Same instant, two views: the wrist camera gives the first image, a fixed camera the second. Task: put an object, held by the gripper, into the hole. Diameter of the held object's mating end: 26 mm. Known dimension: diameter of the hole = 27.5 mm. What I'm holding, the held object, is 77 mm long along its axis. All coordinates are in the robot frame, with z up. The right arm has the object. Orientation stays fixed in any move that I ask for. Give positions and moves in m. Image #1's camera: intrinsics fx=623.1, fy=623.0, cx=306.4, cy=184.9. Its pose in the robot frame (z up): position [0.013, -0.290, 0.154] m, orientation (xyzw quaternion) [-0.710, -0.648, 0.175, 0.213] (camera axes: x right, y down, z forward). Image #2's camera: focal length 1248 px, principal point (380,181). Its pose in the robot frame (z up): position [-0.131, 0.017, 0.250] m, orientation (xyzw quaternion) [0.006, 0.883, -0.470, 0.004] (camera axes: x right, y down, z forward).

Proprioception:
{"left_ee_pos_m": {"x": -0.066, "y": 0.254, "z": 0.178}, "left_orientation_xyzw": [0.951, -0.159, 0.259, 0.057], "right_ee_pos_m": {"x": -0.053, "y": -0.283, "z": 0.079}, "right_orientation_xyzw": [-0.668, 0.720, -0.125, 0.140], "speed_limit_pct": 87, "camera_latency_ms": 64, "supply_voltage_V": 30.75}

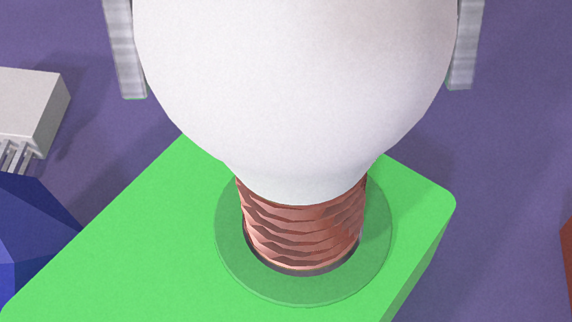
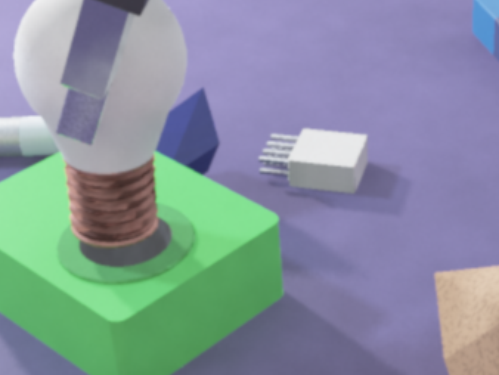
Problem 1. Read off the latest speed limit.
87%
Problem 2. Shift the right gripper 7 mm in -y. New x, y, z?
{"x": -0.053, "y": -0.290, "z": 0.079}
